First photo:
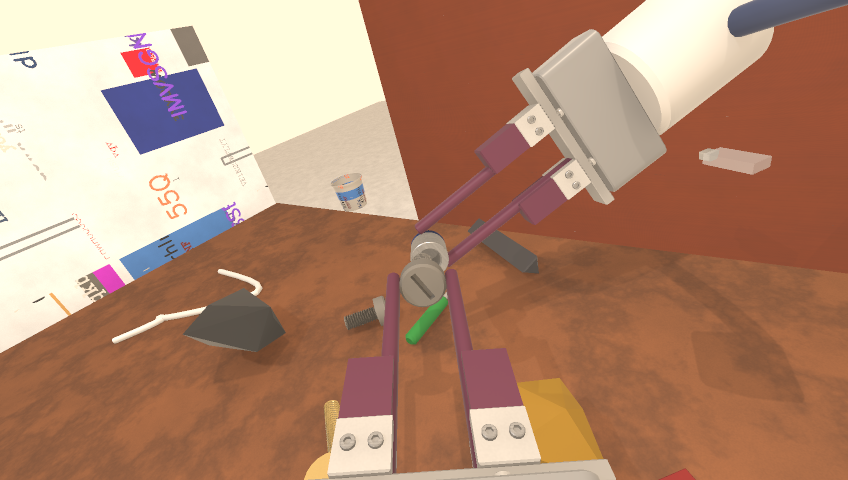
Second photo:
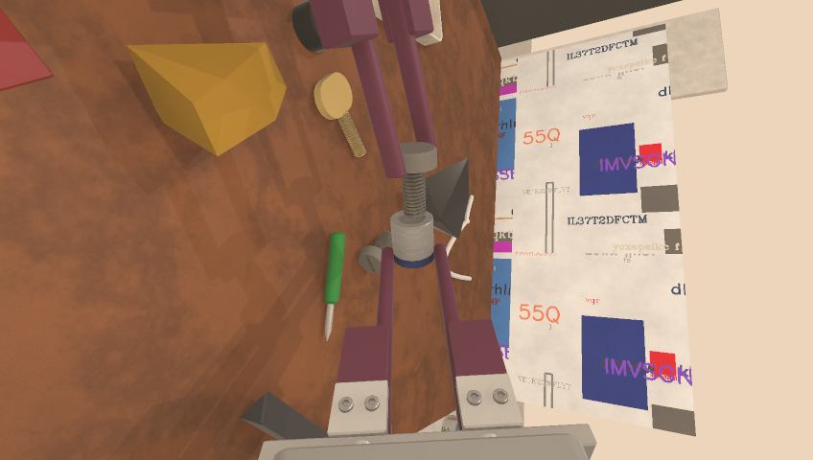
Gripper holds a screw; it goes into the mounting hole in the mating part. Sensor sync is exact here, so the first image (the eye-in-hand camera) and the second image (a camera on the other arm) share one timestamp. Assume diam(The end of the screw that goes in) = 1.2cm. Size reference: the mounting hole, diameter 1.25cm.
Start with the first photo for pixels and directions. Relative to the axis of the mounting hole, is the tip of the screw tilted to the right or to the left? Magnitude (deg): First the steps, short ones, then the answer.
Tip at (422, 262)
30 mm back along its center line: (422, 283)
If it were straight, that would be at (423, 284)
The difference has a component of 0.8 px to the left
At about 2.02 px/mm, that's 0.8 / 2.02 = 0.4 mm
Its tail end leans asin(0.4 / 30) = 1° that way, so its tip points to the right
=> Right, 1°

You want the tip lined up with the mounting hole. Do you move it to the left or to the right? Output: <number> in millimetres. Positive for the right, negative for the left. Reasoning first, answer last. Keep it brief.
Tip at (422, 262), mounting hole at (429, 260)
Gap along the axis ≈ 0.3 mm
Pushed straight in, it lands at (422, 262)
Its miss has a component of 7.8 px to the left
Scale that way ≈ 1.75 px/mm
Offset = 7.8 / 1.75 = 4.5 mm
=> 4.5

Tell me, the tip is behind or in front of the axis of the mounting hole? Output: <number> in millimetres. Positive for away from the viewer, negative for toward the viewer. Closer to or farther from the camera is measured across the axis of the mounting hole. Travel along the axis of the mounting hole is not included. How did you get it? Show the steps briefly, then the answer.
The first photo: tip at (422, 262), mounting hole at (429, 260)
The second photo: tip at (414, 213), mounting hole at (411, 217)
Let g be the gap along the axis, d the offset away from the first photo's camera, and s the offset to the right in the first photo
s ≈ -4.4 mm
In the first photo it looks 0.8 mm out along the axis: 0.36 g + 0.93 d + 0.03 s = 0.8
In the second photo it looks 2.1 mm out along the axis: 0.89 g + 0.25 d - 0.37 s = 2.1
Solving: g = 0.3 mm, d = 0.9 mm
=> 0.9
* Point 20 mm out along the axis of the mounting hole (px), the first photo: (431, 273)
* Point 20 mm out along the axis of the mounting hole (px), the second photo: (409, 180)
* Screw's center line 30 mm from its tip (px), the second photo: (413, 157)
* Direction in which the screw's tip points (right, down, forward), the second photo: [0.03, 0.88, 0.48]
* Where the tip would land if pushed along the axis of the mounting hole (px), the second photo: (414, 213)

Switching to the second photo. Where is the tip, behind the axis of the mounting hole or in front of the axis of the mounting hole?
Behind

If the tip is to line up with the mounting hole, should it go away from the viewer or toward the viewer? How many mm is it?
Toward, 4.1 mm
